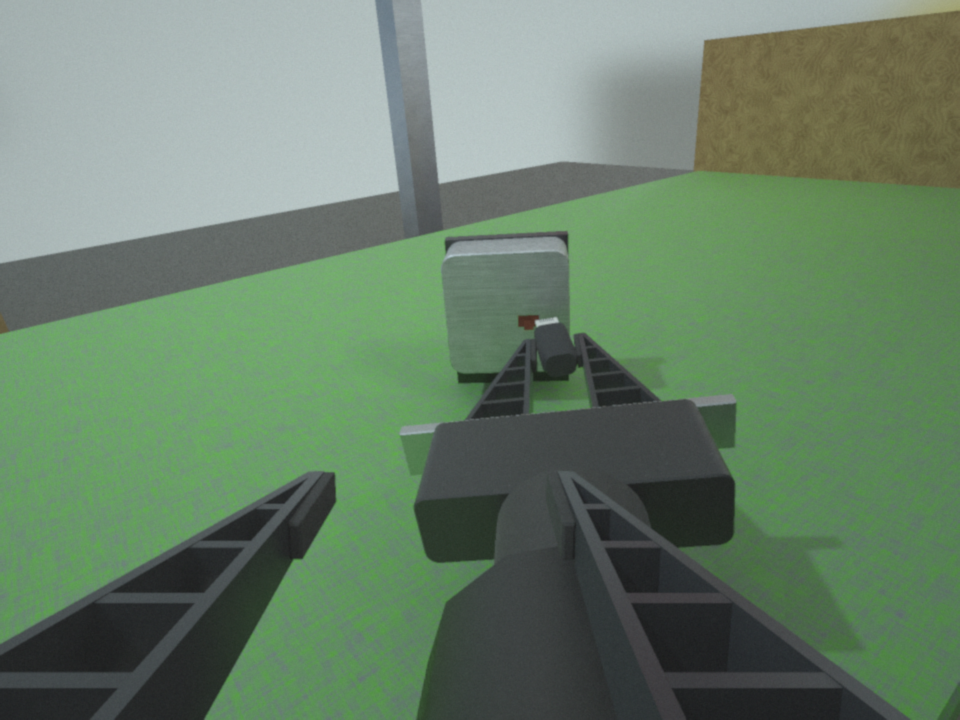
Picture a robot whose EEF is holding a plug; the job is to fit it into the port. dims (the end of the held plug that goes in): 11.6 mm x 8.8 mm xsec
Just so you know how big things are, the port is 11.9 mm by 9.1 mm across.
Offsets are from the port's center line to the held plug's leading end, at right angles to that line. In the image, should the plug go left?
Yes
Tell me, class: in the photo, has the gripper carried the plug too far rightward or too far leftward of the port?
It has carried it too far rightward.
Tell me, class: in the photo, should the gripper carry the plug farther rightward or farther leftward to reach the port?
It should carry it farther leftward.
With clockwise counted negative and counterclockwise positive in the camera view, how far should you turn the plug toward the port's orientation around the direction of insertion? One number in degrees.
-5°
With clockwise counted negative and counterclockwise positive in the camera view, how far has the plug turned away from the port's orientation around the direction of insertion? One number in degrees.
+5°
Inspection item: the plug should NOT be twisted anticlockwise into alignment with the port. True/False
True
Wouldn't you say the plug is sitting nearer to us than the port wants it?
Yes
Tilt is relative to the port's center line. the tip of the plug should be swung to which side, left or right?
right
